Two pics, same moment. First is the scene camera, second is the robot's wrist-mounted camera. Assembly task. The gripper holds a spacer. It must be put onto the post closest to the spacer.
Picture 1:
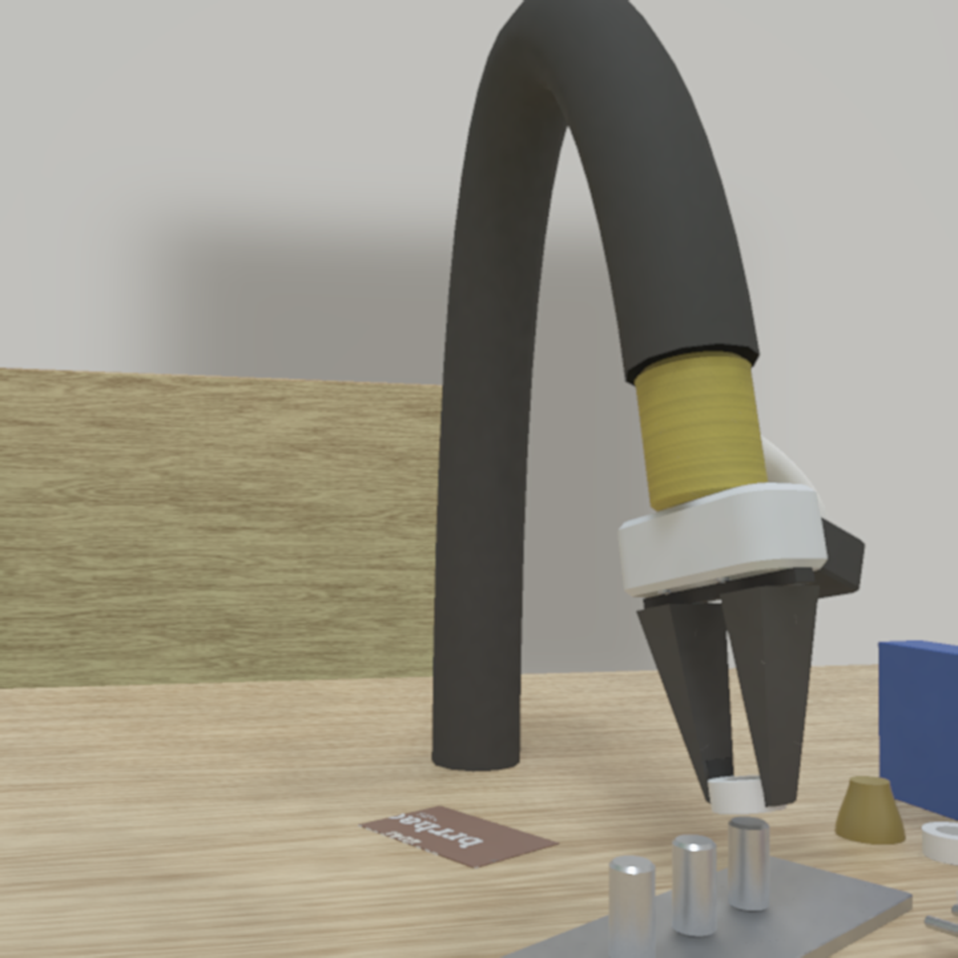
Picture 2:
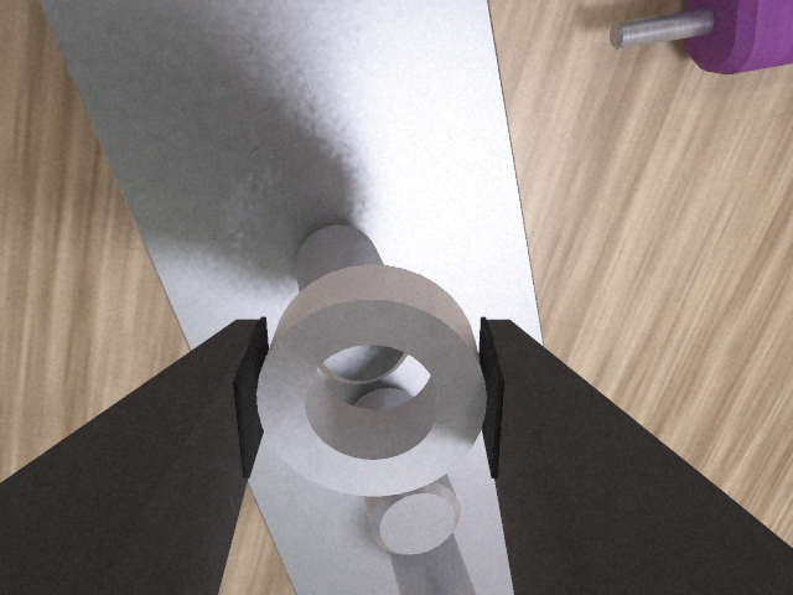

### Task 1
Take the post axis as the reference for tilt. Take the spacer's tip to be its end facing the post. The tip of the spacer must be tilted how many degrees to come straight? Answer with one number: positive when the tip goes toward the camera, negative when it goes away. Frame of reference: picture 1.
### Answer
-8°

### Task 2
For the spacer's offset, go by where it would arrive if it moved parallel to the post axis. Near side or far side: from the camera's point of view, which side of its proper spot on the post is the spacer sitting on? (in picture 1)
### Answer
Near side

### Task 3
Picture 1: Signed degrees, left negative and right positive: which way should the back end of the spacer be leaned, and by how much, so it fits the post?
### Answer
+8°

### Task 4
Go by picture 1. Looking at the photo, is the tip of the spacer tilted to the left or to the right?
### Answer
To the right.

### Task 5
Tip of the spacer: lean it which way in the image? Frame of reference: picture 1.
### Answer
Left
